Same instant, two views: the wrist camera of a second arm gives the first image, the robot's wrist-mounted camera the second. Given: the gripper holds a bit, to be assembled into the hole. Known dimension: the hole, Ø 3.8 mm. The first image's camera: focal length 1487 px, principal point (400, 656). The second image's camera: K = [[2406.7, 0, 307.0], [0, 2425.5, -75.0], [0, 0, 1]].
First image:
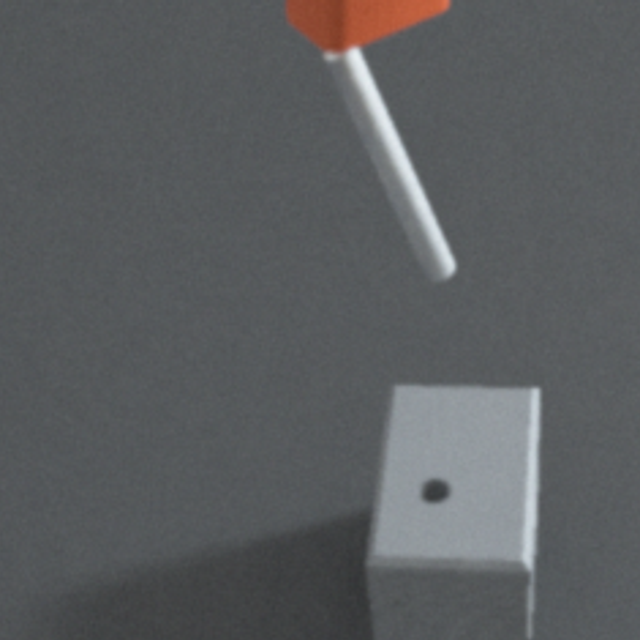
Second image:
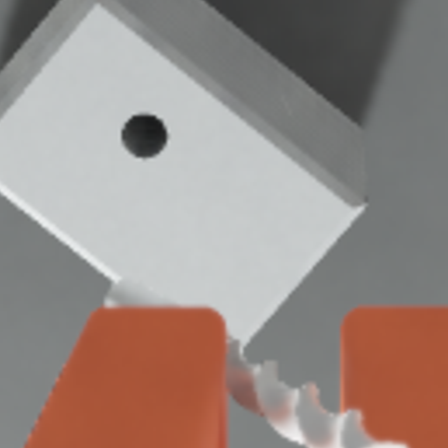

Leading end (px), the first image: (441, 273)
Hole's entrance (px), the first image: (434, 491)
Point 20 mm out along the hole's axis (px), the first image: (427, 362)
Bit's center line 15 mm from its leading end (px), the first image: (382, 144)
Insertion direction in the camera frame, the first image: [0.06, 0.58, 0.81]
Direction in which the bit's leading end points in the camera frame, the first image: [0.39, 0.63, 0.68]
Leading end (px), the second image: (126, 300)
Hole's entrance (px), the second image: (144, 135)
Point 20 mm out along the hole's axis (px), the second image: (125, 215)
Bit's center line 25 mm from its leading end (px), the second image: (216, 356)
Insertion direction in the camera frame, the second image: [0.00, -0.20, 0.98]
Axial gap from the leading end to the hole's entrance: 30 mm
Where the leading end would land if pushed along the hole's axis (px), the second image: (154, 170)
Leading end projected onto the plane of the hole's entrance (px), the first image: (450, 475)

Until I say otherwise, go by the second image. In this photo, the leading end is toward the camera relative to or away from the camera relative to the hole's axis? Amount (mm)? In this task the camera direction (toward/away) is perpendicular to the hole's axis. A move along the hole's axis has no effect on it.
3 mm away

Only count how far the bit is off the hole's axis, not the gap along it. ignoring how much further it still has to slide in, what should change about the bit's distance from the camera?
make it closer

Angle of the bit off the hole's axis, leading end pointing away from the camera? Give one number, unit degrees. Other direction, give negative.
16

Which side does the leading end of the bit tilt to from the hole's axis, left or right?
Left

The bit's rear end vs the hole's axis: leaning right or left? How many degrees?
13 degrees right

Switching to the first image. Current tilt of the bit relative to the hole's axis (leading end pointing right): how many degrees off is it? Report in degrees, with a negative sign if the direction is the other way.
19
